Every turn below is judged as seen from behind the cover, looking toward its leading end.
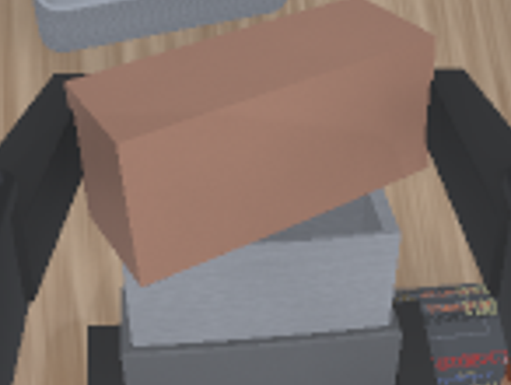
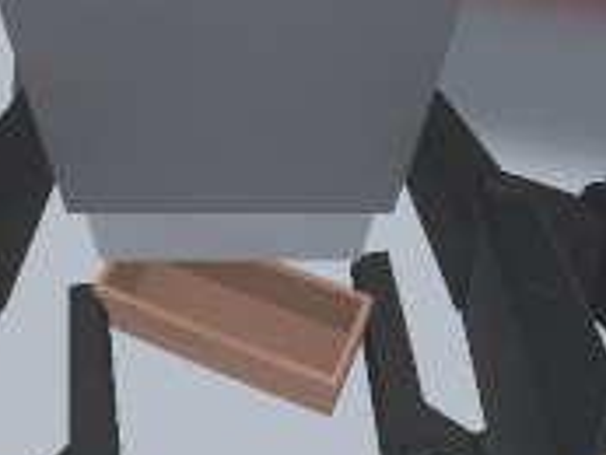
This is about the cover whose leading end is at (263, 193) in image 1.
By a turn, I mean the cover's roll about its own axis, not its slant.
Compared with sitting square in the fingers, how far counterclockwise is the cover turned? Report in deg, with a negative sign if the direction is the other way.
+31
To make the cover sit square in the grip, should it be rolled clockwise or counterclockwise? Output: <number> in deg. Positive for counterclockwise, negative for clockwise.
-31
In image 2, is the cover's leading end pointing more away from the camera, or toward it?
Toward
